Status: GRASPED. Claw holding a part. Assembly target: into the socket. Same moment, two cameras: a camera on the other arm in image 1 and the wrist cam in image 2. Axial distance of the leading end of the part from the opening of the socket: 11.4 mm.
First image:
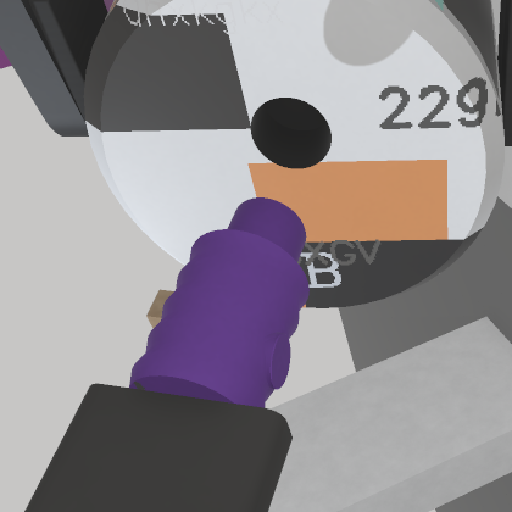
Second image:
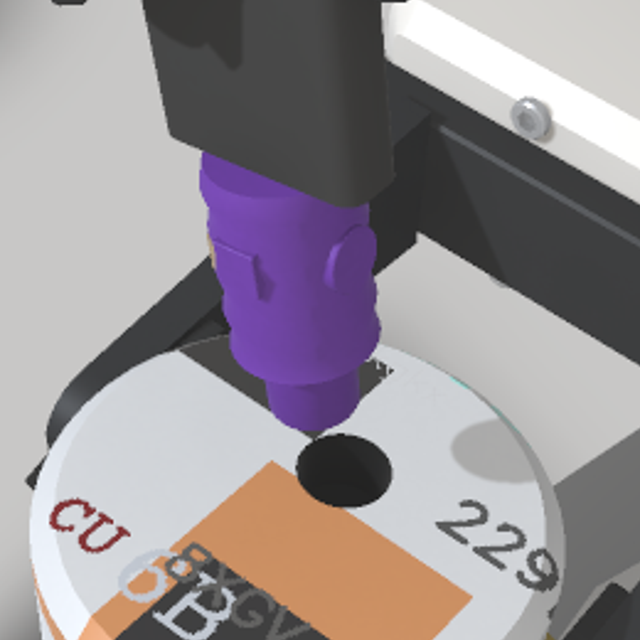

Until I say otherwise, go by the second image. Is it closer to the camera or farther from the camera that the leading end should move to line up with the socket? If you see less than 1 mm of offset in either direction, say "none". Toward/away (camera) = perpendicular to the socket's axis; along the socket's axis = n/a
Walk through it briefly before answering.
The second image: leading end at [315, 401], socket at [344, 470]
The first image: leading end at [271, 225], socket at [291, 134]
Let g be the gap along the axis, d the offset away from the second image's camera, and s the offset to the right in the second image
s ≈ -3.4 mm
In the second image it looks 5.7 mm out along the axis: 0.65 g + 0.76 d + 0.01 s = 5.7
In the first image it looks 9.7 mm out along the axis: 0.58 g - 0.5 d - 0.65 s = 9.7
Solving: g = 11.2 mm, d = -2.0 mm
So: Farther
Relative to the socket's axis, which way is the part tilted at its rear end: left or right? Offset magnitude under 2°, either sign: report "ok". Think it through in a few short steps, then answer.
Leading end at [315, 401]
30 mm back along its center line: [271, 99]
If it were straight, that would be at [342, 121]
The difference has a component of 73.5 px left
At about 13.77 px/mm, that's 73.5 / 13.77 = 5.3 mm
Its rear end leans asin(5.3 / 30) = 10° that way, so its leading end points right
So: Left
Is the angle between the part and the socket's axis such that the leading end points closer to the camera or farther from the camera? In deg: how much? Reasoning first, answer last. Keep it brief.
If it were straight, the part would be seen about 43° from end-on
It's seen about 48° from end-on
Its rear end leans 48 - 43 = 5° farther from the camera, so its leading end points closer to the camera
So: Closer, 5°
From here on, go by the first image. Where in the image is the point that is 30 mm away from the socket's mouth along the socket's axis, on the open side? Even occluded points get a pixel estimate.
[257, 328]
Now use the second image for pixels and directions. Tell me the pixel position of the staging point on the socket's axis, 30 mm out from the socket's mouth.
[374, 228]
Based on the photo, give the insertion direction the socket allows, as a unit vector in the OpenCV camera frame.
[-0.13, 0.59, 0.79]
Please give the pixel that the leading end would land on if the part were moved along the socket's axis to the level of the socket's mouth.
[307, 482]
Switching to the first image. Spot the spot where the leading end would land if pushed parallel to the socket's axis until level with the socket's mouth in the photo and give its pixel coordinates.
[283, 161]
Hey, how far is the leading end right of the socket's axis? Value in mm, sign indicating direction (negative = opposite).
-0.4
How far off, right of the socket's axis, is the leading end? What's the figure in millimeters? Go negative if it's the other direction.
-0.4
